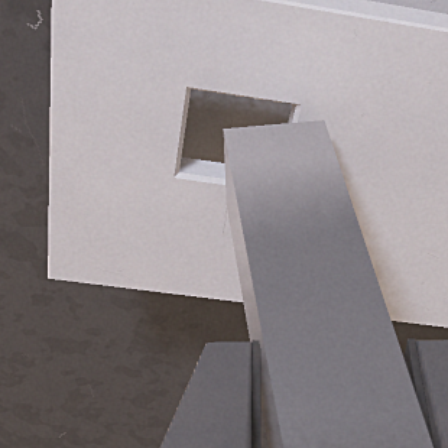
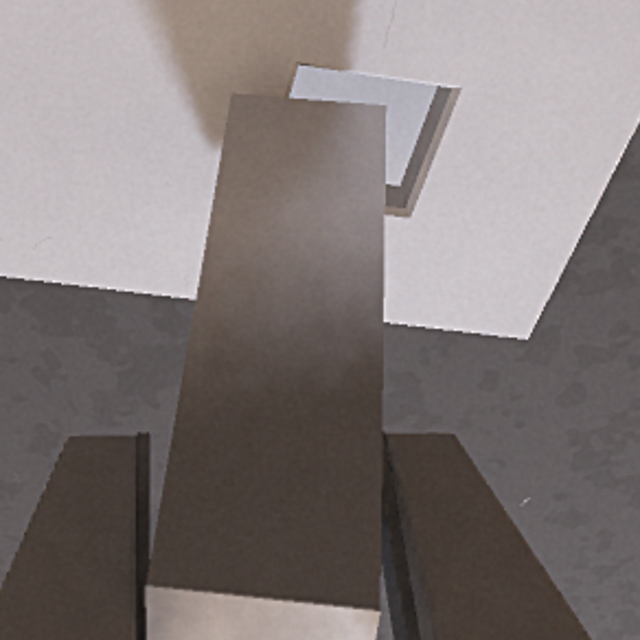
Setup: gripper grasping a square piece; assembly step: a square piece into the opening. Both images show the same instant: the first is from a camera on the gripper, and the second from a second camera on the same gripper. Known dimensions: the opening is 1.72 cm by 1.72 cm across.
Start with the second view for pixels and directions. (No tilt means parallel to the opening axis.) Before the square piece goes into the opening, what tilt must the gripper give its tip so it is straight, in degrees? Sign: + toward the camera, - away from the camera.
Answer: +3°
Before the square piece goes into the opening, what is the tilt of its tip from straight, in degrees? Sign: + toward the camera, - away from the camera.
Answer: -3°
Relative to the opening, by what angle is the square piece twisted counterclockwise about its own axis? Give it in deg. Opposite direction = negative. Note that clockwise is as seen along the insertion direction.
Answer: 10
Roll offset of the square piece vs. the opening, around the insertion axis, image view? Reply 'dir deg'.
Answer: ccw 10
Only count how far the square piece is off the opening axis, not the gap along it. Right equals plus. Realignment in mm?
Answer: 6.0 mm
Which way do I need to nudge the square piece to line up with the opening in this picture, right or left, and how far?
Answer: Right, 6.0 mm
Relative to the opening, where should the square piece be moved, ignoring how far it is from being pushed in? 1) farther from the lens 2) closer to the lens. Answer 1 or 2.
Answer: 1
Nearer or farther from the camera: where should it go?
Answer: farther
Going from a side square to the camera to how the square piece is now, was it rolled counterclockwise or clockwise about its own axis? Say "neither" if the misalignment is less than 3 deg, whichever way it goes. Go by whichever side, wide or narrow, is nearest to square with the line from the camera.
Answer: neither
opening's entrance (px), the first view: (235, 142)
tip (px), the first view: (273, 164)
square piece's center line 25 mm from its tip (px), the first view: (300, 272)
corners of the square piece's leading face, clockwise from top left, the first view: (223, 128), (324, 120), (320, 196), (226, 206)
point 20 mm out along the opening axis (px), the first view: (231, 221)
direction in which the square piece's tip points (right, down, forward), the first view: [-0.16, -0.68, 0.71]
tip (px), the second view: (303, 162)
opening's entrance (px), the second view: (355, 144)
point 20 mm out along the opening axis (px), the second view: (380, 263)
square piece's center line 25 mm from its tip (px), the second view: (288, 317)
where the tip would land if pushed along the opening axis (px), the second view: (299, 136)
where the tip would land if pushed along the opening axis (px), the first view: (273, 147)
